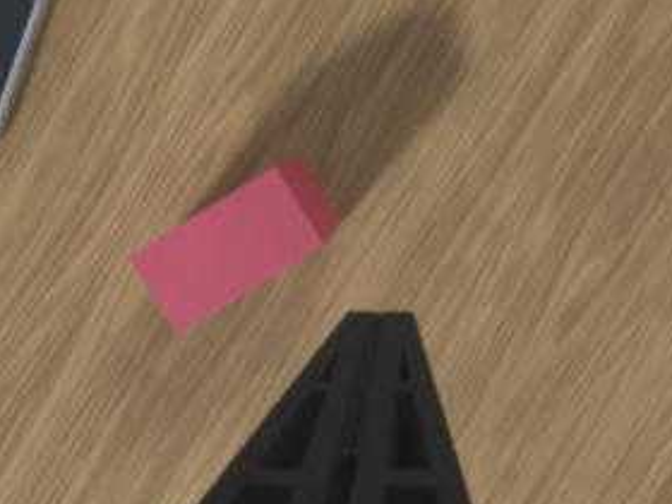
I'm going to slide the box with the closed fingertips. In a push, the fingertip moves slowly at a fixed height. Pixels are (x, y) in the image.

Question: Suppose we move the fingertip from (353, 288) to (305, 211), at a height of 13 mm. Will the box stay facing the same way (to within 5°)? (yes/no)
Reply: no
